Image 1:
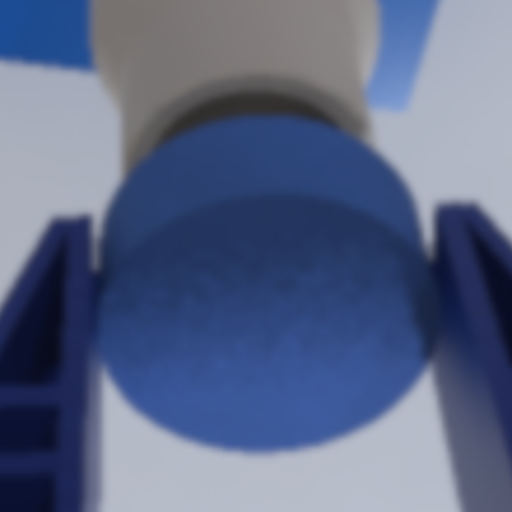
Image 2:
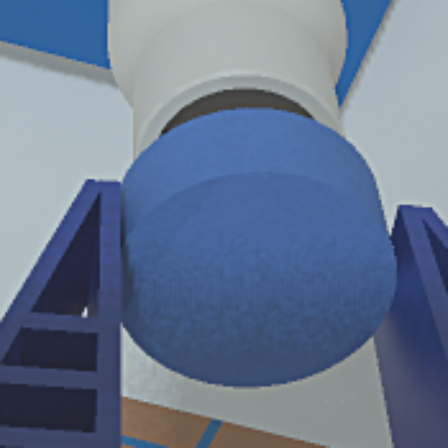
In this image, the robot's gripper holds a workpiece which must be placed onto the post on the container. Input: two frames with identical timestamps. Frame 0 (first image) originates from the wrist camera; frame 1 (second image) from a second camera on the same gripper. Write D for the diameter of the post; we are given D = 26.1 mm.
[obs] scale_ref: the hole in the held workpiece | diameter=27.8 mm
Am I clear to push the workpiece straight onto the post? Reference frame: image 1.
Yes. It's lined up and straight, so push it straight on.
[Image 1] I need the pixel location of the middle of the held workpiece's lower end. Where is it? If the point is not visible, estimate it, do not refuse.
[259, 246]
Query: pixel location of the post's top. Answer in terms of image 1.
[251, 178]
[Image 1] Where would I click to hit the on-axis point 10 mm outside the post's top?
[258, 241]
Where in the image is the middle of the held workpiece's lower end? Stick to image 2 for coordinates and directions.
[246, 217]
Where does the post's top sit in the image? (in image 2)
[240, 161]
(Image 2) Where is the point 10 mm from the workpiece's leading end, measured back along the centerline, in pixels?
[253, 274]
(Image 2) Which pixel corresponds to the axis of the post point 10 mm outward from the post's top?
[246, 212]
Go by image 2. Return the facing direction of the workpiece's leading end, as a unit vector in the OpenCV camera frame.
[-0.01, -0.55, 0.84]
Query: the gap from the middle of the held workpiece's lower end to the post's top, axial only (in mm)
11 mm
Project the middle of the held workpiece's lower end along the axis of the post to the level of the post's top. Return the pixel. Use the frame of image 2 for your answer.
[240, 161]
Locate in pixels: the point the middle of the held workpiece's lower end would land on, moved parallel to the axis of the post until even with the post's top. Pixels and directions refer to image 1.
[251, 178]
